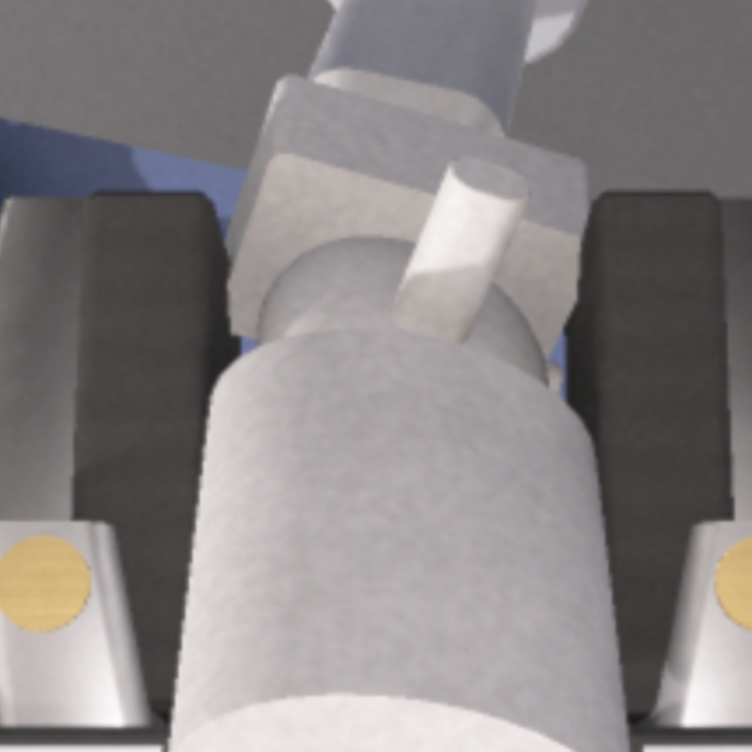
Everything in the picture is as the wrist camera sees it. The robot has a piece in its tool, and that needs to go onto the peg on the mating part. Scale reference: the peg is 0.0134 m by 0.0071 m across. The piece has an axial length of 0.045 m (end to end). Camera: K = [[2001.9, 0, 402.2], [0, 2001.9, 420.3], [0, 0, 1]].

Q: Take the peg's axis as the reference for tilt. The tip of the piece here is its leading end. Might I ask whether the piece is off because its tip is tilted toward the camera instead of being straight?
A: Yes
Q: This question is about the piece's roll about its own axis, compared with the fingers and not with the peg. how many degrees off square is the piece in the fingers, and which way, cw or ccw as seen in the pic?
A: 19° cw
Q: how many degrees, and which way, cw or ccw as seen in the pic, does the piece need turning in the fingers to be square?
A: 19° ccw
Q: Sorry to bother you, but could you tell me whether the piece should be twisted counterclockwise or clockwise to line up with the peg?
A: Counterclockwise
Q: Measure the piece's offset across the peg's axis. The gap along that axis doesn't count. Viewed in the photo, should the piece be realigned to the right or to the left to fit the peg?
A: Left
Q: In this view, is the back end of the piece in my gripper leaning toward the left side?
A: No
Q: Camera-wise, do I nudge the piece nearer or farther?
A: farther
